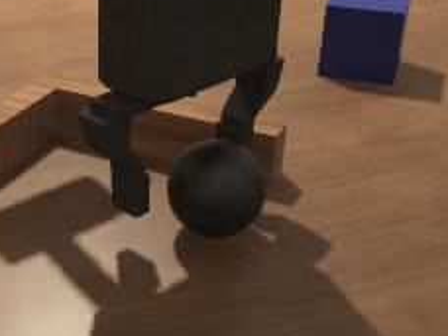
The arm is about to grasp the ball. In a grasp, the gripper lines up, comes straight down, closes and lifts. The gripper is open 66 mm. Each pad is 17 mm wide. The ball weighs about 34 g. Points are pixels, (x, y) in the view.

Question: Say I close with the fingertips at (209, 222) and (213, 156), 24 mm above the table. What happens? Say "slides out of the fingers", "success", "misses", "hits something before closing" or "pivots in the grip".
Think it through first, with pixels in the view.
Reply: Way in: clear.
The fingers overlap it by 24 mm from their tips.
Width at the pads: 47 mm
Once gripped, the pads press on it head-on.
Weight: about 34 g
Center of mass: (216, 188), 2 mm horizontally from the middle of where it's gripped
The pads can hold that.
Answer: success
